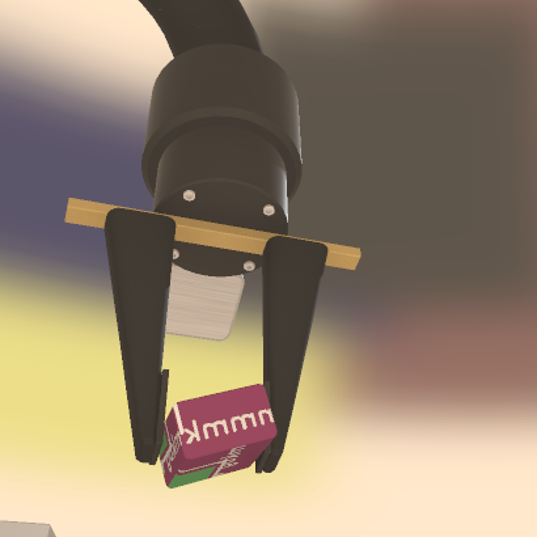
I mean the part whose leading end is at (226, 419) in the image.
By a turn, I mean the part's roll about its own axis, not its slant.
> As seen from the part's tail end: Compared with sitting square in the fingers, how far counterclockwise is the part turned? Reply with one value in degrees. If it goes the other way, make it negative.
-20

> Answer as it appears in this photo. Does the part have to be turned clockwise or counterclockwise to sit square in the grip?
Clockwise

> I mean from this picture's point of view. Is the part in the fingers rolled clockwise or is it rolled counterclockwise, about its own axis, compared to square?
Counterclockwise

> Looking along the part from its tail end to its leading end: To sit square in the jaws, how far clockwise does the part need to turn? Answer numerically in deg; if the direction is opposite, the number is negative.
-20
